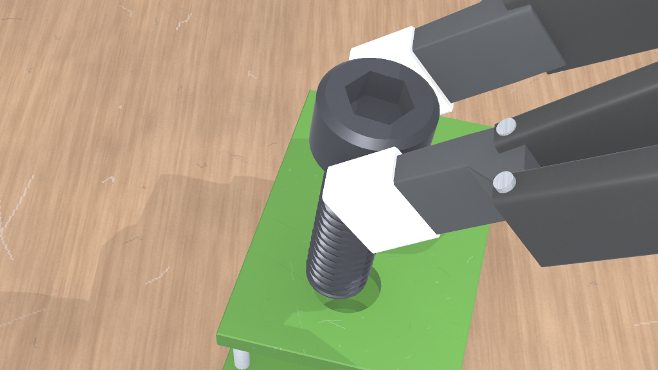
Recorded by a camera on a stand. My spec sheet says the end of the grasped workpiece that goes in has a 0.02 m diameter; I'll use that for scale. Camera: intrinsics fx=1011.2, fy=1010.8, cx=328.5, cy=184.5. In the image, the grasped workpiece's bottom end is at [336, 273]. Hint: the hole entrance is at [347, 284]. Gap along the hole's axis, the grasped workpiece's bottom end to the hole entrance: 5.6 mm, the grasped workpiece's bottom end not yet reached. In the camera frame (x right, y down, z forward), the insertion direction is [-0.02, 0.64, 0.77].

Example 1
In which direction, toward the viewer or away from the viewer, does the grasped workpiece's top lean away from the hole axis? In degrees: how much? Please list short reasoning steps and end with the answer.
If it were straight, the grasped workpiece would be seen about 35° from end-on
It's seen about 33° from end-on
Its top leans 35 - 33 = 2° toward the viewer, so its bottom points away from the viewer
=> 2 degrees toward
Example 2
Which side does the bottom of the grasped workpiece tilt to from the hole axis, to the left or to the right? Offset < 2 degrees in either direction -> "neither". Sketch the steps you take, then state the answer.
Bottom at [336, 273]
50 mm back along its center line: [361, 173]
If it were straight, that would be at [342, 167]
The difference has a component of 19.2 px to the right
At about 3.71 px/mm, that's 19.2 / 3.71 = 5.2 mm
Its top leans asin(5.2 / 50) = 6° that way, so its bottom points to the left
=> left
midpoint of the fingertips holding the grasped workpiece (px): [361, 147]
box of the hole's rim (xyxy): [313, 256, 381, 312]
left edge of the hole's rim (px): [313, 282]
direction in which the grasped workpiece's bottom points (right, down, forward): [-0.12, 0.61, 0.79]
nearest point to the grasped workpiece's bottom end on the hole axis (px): [347, 273]
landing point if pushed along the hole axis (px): [336, 283]
